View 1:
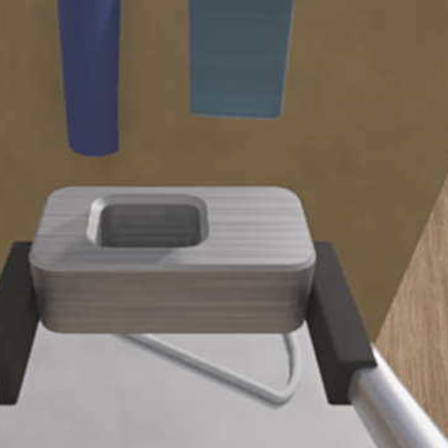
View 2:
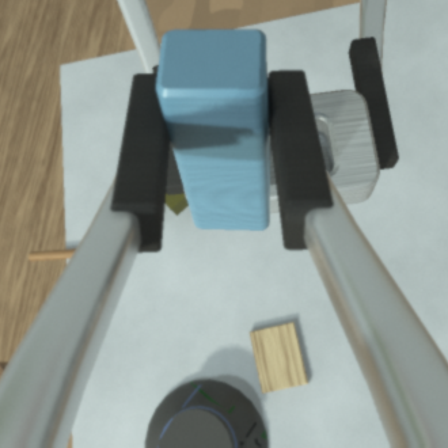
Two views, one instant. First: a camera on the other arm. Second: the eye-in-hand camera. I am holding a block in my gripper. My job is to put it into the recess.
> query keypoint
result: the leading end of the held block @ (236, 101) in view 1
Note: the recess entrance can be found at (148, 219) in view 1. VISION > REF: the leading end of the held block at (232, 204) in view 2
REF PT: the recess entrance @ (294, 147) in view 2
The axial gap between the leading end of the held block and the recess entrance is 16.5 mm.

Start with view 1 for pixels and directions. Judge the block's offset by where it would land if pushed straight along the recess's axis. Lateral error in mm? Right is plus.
16.7 mm
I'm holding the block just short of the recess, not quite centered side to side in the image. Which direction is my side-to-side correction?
Leftward.
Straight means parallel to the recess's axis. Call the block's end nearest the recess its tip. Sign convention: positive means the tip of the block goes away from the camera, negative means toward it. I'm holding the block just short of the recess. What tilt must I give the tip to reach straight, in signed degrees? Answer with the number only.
-9.3
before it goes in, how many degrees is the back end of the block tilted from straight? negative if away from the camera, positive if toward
+9.3°
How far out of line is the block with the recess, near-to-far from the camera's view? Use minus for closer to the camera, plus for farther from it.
+18.1 mm
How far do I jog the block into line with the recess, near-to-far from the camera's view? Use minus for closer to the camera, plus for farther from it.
-18.1 mm
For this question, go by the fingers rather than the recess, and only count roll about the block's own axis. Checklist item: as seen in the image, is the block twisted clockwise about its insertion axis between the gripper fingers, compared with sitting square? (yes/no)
Yes
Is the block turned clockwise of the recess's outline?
Yes.
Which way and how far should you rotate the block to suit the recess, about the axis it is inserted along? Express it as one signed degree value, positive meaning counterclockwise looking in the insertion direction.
+8.1°
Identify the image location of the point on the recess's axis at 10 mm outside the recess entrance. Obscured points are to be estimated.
(147, 173)
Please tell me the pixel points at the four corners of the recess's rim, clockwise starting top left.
(100, 197), (199, 197), (202, 243), (92, 243)
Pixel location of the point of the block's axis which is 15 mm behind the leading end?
(240, 27)
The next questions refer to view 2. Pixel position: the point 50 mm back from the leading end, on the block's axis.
(216, 90)
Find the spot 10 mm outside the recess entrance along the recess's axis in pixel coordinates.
(294, 135)
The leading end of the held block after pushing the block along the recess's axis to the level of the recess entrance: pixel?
(237, 219)
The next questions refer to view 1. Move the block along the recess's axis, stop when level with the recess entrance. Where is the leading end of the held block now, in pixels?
(231, 175)
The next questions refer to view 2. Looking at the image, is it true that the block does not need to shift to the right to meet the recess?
No
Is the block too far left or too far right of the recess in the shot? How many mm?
Left, 16.7 mm
